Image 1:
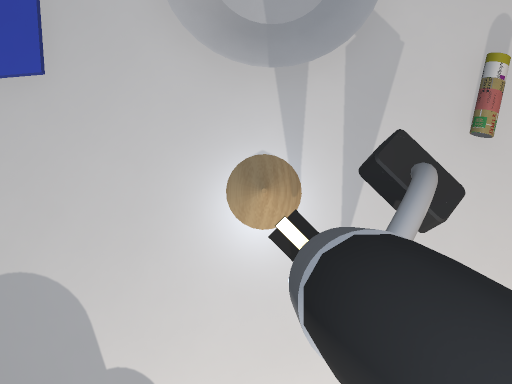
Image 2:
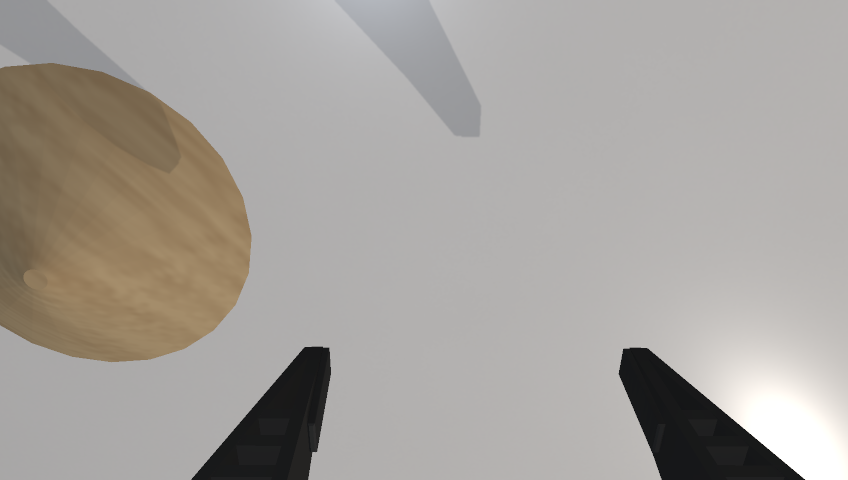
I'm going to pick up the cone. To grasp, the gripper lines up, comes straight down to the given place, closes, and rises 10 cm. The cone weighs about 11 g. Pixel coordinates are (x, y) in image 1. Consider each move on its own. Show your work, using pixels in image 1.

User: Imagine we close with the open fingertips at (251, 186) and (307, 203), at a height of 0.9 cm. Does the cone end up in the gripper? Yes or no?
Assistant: Way in: a finger hits the cone at (250, 186).
Answer: No

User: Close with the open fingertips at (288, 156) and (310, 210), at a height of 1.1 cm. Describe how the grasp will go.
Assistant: Way in: clear.
Between the pads: nothing. They close 0.8 cm short of it.
Answer: The fingers miss it, and close on air.
